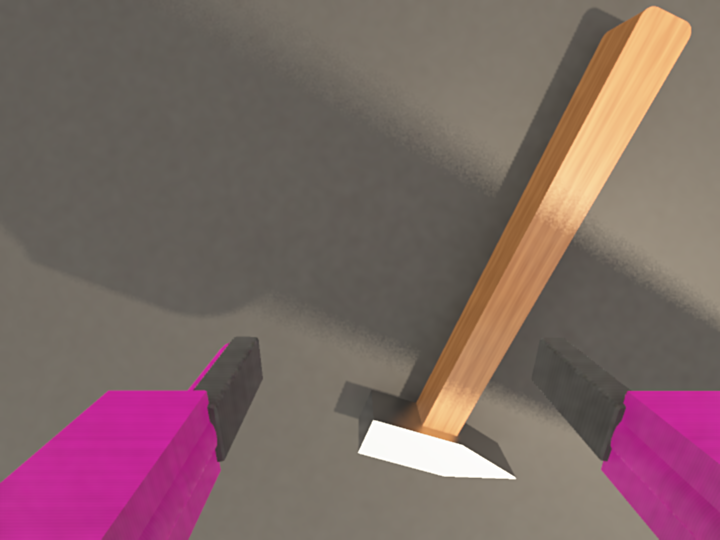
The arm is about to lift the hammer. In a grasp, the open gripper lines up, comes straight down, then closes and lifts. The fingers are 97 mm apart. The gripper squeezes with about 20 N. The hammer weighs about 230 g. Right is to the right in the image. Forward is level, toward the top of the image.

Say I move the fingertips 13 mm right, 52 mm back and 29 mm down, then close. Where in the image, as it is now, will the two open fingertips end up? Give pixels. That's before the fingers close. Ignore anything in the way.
(316, 414) and (508, 414)

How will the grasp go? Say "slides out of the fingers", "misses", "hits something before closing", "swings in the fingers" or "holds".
holds

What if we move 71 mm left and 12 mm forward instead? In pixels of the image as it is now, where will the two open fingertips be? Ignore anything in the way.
(47, 328) and (333, 329)

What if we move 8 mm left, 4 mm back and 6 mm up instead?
(232, 381) and (519, 381)
